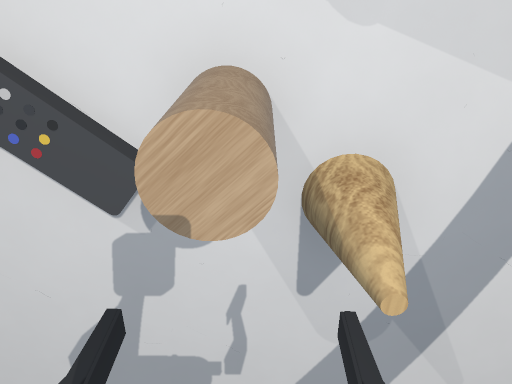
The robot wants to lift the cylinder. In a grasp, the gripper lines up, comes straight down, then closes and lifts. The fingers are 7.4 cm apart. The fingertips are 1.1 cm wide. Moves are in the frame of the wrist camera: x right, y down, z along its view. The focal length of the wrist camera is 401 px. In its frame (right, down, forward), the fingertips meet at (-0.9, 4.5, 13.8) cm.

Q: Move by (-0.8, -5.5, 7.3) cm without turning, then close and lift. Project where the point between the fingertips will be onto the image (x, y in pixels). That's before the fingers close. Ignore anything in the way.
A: (224, 172)

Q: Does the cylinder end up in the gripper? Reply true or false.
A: true

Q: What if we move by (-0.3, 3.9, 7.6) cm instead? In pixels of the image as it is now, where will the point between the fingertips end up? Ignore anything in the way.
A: (233, 348)

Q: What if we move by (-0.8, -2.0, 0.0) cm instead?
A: (206, 265)

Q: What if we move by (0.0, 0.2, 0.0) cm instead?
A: (231, 328)

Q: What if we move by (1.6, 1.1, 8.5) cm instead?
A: (268, 291)

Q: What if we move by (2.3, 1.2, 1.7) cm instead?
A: (292, 338)

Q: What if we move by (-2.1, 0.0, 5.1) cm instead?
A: (193, 287)
